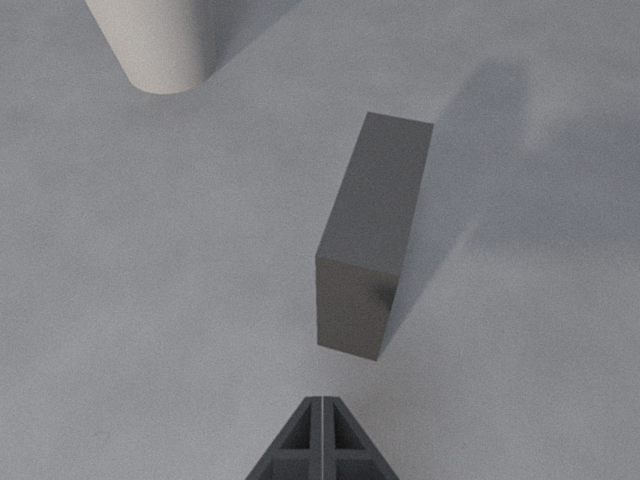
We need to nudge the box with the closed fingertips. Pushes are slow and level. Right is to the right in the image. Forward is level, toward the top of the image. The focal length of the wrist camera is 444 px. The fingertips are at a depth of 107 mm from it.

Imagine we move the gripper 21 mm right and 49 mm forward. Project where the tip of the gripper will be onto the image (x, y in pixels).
(390, 256)

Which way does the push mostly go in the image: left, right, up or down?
up

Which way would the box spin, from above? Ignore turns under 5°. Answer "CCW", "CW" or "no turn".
CCW

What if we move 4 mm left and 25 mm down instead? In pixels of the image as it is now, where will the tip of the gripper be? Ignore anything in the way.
(309, 446)

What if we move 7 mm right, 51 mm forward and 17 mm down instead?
(341, 279)
